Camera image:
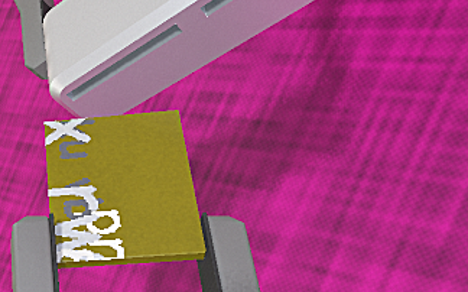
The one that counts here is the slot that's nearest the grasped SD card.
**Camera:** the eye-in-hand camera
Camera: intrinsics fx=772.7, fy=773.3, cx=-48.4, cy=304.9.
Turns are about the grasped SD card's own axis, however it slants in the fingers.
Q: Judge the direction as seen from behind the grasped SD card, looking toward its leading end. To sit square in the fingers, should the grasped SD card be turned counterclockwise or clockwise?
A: Clockwise
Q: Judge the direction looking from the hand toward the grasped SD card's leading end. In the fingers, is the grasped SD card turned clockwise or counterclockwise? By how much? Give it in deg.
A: 8° counterclockwise
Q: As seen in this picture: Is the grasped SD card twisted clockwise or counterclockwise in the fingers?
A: Counterclockwise
